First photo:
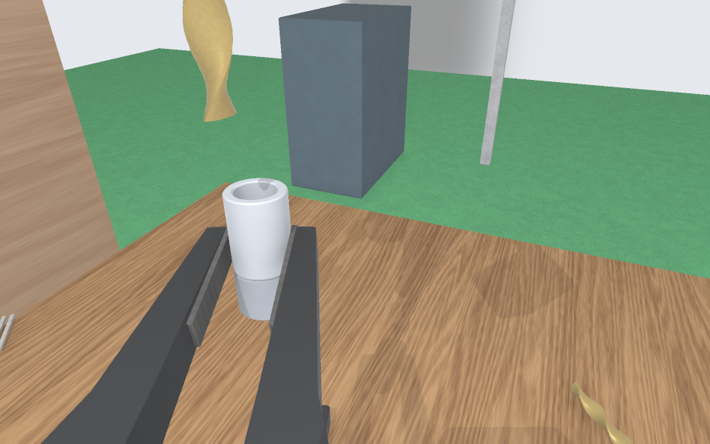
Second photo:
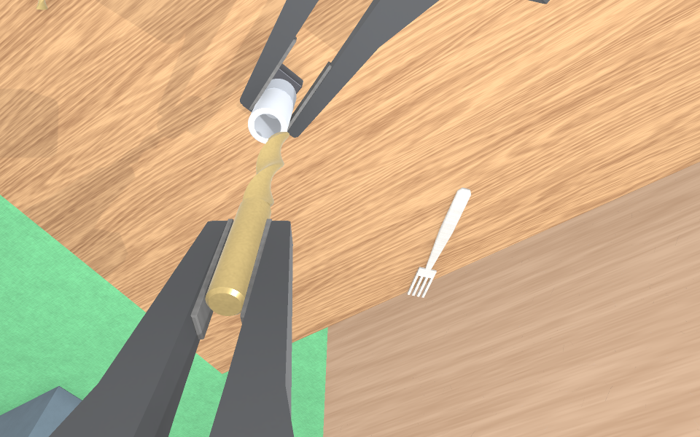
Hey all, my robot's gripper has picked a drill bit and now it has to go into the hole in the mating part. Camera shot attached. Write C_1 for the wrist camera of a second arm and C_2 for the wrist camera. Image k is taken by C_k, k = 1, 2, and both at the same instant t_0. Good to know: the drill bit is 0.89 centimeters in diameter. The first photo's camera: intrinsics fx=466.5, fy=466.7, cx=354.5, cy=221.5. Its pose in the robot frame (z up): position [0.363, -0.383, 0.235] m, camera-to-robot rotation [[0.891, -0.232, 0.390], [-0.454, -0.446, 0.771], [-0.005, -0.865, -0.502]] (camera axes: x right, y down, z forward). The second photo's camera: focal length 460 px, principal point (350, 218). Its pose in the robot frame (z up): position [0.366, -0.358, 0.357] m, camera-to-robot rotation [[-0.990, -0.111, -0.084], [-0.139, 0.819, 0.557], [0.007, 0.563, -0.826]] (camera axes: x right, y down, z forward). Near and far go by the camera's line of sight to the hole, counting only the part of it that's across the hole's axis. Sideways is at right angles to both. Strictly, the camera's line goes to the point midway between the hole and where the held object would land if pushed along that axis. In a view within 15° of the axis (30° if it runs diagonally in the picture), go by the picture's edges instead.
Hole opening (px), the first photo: (255, 189)
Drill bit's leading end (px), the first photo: (220, 116)
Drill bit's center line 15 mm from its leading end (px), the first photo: (209, 38)
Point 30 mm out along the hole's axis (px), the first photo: (240, 60)
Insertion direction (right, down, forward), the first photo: [0.00, 0.88, 0.47]
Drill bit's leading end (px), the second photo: (278, 138)
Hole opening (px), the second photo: (267, 126)
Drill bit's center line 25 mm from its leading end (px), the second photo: (266, 173)
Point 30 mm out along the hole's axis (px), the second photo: (253, 164)
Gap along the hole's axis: 20 mm
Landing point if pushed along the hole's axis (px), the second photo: (285, 114)
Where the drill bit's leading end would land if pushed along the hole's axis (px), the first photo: (232, 205)

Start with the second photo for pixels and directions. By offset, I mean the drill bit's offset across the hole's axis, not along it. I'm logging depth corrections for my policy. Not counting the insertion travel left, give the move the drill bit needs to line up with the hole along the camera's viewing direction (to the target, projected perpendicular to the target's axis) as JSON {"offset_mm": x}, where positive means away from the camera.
{"offset_mm": 8}

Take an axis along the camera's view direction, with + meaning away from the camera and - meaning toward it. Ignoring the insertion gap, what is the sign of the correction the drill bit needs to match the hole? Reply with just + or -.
+

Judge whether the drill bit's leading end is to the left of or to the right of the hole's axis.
Right

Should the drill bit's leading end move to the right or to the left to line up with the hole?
Left
